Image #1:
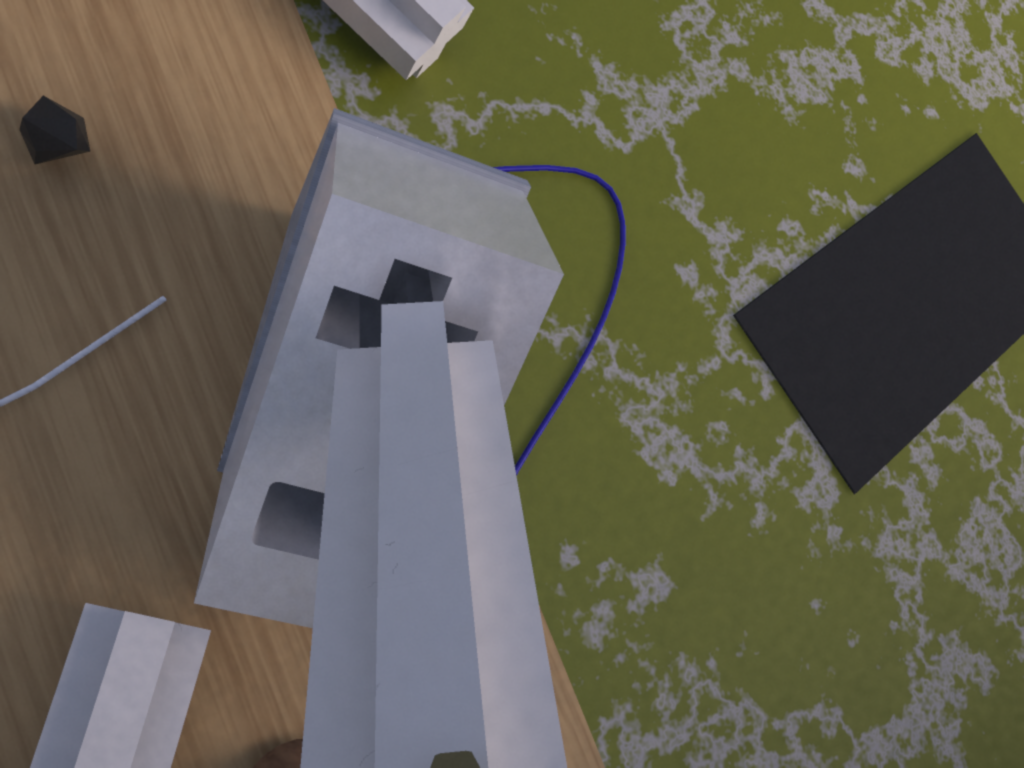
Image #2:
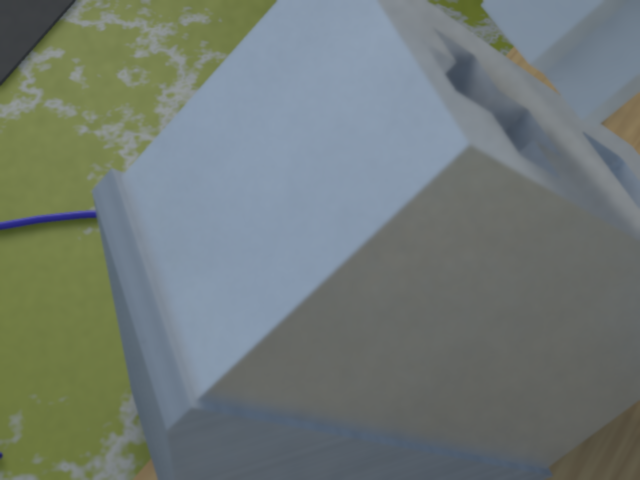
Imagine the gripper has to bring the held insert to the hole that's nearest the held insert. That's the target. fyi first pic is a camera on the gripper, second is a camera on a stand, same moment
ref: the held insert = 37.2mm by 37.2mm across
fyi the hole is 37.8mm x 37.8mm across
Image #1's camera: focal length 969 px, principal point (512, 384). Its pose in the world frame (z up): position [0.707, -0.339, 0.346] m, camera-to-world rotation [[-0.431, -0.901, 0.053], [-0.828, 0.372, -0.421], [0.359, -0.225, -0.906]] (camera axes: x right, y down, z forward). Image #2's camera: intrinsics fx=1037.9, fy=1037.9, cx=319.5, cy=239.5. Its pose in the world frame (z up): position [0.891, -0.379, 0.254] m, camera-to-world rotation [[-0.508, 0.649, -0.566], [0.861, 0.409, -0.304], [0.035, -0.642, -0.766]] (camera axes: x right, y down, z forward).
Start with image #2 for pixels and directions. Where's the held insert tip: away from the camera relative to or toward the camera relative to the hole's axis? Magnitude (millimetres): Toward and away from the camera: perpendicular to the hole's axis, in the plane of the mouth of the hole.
6 mm away
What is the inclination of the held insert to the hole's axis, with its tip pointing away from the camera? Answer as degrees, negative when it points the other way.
-4
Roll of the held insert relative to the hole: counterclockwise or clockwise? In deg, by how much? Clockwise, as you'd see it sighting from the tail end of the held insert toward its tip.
24 deg counterclockwise
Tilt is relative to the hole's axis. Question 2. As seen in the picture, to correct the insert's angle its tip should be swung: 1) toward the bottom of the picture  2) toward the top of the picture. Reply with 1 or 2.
1
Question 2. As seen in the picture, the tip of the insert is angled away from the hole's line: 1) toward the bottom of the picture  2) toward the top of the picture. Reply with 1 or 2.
2
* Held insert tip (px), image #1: (417, 370)
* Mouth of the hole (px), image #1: (397, 334)
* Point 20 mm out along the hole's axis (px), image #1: (400, 371)
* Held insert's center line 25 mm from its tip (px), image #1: (419, 429)
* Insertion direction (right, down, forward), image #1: [-0.14, -0.47, 0.87]
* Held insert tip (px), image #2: (528, 51)
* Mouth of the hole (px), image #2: (495, 101)
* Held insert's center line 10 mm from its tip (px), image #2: (569, 15)
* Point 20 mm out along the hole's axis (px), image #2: (573, 26)
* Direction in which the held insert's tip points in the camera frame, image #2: [-0.72, 0.61, 0.33]
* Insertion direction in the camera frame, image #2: [-0.66, 0.64, 0.39]
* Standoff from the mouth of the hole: 10 mm
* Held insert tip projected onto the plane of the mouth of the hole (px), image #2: (490, 87)
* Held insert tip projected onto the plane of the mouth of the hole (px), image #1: (415, 351)
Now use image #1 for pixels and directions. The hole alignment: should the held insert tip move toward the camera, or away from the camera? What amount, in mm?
5 mm toward
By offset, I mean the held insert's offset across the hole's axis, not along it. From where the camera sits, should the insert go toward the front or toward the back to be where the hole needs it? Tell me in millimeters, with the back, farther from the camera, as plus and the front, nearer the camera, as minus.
-5 mm
